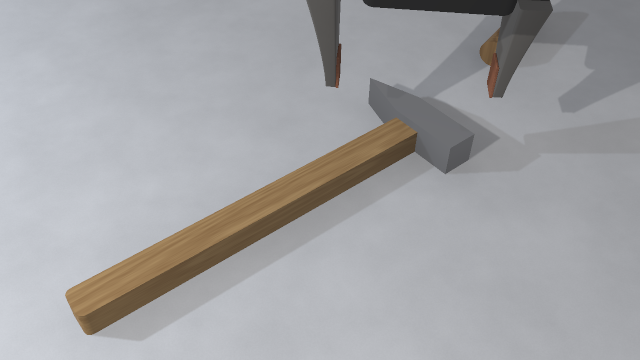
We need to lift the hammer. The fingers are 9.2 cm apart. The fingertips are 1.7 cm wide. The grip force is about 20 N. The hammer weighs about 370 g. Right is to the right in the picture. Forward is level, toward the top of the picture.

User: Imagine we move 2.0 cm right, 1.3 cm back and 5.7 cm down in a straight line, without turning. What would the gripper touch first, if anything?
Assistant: The hammer
